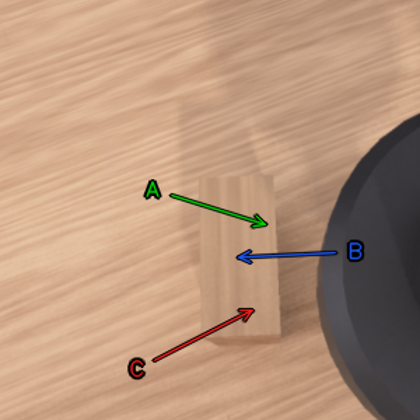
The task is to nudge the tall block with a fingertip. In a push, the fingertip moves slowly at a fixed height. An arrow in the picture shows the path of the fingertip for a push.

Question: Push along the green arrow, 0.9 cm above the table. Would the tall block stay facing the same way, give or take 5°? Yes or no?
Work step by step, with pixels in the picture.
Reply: The push goes from [171, 195] to [265, 224].
In the picture, it goes mostly right.
The center of mass is at [243, 268]. Projected to the push's height, it's at [246, 277].
The push's line passes above the center of mass.
Pushing right, above the center of mass, turns it clockwise.
Answer: No
